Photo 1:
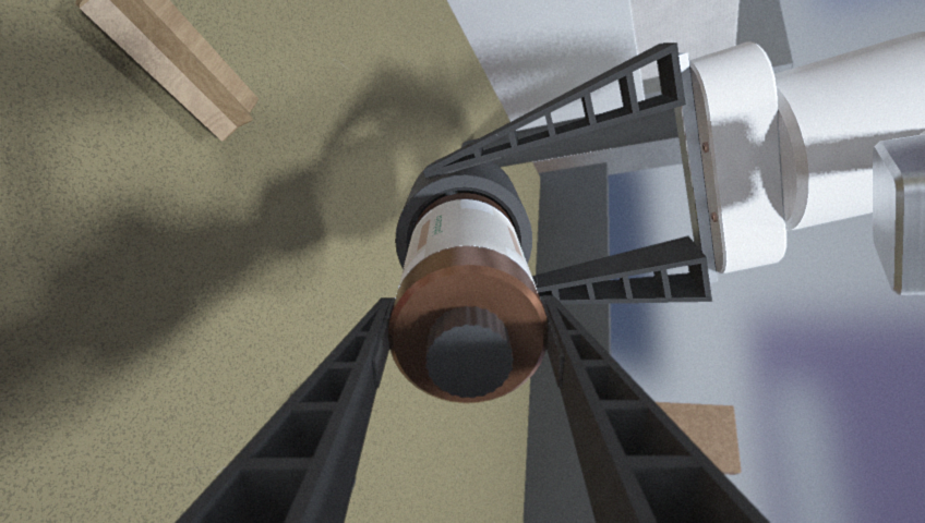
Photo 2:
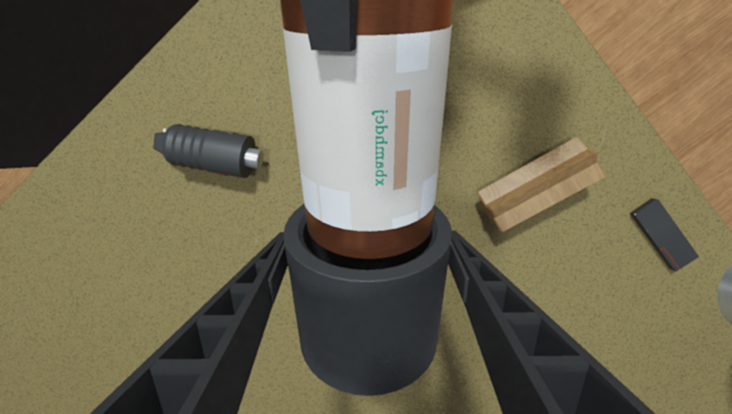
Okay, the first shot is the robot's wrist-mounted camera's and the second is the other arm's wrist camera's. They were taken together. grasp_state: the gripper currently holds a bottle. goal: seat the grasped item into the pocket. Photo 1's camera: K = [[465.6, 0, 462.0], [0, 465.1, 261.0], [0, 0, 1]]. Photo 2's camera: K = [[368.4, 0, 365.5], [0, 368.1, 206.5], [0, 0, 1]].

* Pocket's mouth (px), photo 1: (463, 243)
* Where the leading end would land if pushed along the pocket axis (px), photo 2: (369, 224)
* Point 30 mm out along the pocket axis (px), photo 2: (366, 161)
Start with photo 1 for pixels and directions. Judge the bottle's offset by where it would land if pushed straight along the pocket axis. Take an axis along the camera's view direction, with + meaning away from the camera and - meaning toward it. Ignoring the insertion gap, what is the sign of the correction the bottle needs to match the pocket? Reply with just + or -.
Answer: +
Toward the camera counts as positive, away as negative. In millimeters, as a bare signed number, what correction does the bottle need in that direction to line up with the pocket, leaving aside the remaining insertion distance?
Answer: -1.0
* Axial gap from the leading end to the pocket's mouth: 1.2 mm
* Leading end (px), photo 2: (369, 222)
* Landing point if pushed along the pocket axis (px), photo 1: (463, 241)
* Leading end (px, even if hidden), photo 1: (463, 242)
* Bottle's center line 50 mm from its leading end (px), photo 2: (368, 107)
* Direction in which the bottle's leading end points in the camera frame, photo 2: [0.02, 0.85, 0.52]
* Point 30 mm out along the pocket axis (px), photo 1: (464, 265)
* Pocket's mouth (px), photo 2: (367, 224)
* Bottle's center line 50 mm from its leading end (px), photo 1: (465, 282)
